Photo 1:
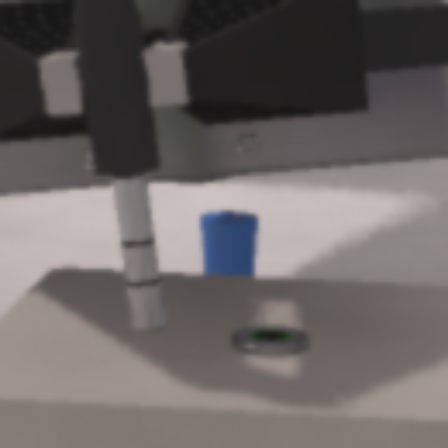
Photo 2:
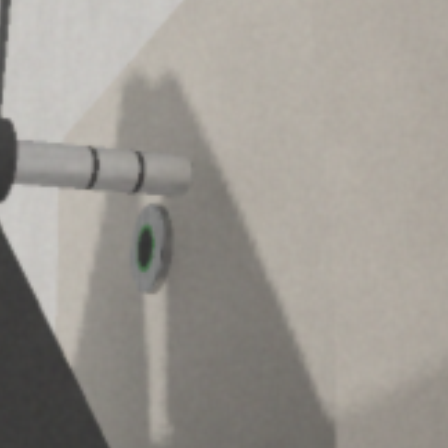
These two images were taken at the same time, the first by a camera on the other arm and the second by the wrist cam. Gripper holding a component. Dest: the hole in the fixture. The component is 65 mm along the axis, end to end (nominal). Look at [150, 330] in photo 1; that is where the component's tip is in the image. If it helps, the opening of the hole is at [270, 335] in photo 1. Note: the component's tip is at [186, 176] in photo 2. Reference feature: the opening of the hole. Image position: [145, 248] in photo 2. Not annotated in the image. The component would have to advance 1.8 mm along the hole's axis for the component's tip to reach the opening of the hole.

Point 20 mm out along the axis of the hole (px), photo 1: [270, 234]
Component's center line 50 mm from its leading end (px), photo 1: [112, 59]
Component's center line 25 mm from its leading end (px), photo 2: [35, 163]

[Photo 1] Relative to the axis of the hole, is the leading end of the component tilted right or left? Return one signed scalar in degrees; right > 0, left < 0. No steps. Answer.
7

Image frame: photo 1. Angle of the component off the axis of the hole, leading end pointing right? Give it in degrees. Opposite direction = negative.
7
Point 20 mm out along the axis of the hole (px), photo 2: [33, 239]
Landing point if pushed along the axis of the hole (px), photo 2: [197, 177]

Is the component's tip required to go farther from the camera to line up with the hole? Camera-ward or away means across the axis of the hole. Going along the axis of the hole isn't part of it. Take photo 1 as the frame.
Yes

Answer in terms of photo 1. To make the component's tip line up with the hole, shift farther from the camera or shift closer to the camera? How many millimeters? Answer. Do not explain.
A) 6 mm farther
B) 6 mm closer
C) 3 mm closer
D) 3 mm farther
D
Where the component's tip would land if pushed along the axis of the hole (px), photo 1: [150, 339]
